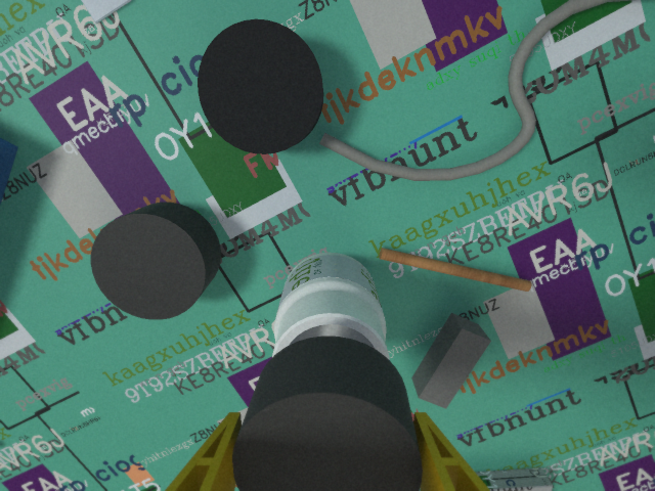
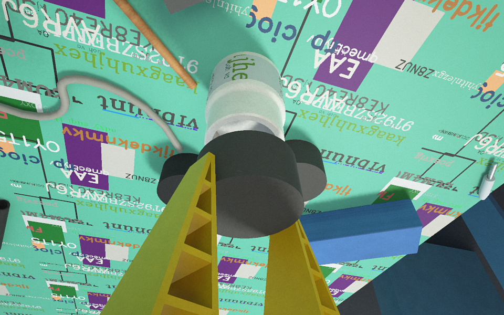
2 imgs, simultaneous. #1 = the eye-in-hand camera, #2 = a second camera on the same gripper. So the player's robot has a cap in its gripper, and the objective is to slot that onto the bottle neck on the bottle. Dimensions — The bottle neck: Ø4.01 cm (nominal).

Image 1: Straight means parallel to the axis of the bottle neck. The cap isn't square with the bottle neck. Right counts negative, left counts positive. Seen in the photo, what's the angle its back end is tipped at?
3°
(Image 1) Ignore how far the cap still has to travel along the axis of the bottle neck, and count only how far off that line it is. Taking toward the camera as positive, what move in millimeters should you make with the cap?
1 mm
